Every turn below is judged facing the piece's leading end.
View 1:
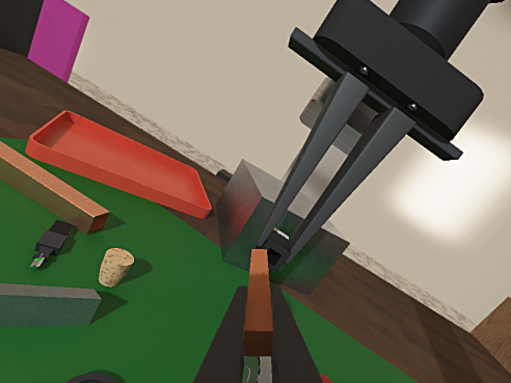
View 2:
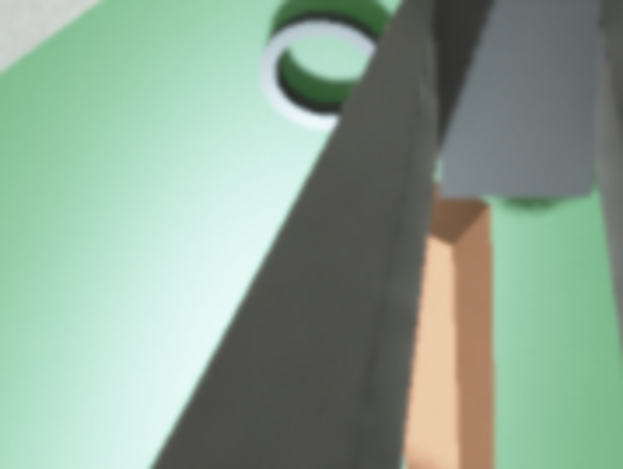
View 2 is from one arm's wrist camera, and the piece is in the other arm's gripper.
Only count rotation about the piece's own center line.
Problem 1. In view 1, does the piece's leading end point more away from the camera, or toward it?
Away
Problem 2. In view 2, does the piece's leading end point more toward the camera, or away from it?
Toward
